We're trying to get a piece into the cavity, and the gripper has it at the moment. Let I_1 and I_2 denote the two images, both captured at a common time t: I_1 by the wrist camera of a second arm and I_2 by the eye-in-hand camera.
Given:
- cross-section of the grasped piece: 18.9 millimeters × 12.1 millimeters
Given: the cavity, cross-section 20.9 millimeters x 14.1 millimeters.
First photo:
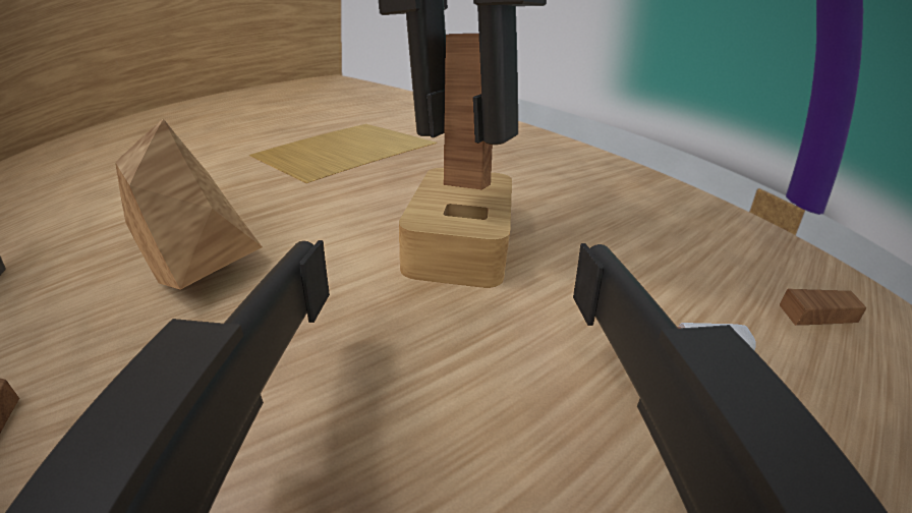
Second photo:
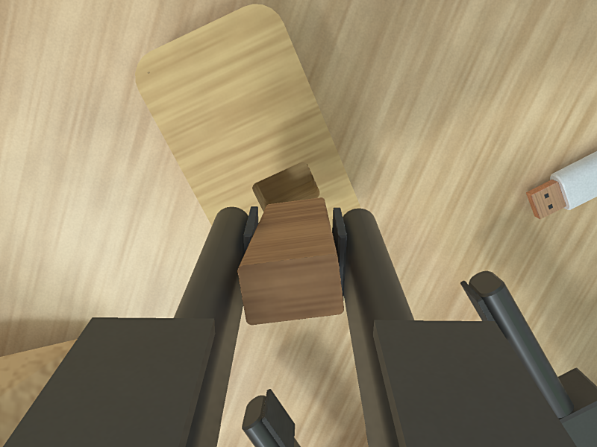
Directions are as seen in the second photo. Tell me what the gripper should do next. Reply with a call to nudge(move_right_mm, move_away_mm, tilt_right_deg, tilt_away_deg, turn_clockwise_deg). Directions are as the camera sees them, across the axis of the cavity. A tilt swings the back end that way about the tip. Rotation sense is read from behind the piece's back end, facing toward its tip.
nudge(-1.2, -5.6, 4, 8, -16)
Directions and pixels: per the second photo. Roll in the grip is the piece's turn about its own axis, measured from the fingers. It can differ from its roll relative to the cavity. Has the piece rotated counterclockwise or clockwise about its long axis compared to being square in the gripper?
counterclockwise
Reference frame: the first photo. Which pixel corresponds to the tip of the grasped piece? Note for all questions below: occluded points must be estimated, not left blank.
(467,184)
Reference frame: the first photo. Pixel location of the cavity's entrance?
(466,211)
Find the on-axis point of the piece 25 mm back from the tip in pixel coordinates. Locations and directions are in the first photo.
(468,129)
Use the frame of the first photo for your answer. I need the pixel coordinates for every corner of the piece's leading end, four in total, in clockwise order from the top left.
(442,184), (453,179), (491,184), (482,189)
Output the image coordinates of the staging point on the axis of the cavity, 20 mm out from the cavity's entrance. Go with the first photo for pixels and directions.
(468,172)
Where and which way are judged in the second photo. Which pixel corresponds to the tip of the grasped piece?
(297,219)
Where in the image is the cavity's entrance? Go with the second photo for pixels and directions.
(286,190)
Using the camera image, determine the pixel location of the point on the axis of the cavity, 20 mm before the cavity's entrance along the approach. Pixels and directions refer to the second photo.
(290,207)
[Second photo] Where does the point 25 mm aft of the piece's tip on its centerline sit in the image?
(295,237)
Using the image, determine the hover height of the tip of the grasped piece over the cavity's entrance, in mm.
16.2
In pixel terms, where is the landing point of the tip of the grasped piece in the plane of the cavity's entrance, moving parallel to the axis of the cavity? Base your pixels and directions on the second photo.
(293,204)
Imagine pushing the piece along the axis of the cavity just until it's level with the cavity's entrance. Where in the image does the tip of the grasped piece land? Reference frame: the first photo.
(465,216)
